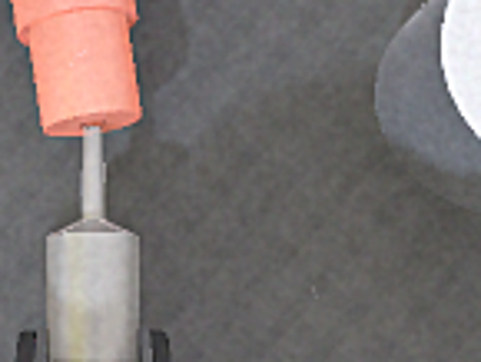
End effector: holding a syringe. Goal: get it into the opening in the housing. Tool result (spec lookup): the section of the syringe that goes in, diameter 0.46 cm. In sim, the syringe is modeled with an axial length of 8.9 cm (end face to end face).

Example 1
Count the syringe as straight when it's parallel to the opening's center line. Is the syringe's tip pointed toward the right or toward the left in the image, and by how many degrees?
Toward the right, 9°

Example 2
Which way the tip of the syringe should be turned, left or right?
It should be turned to the left.

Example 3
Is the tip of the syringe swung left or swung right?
It's swung right.
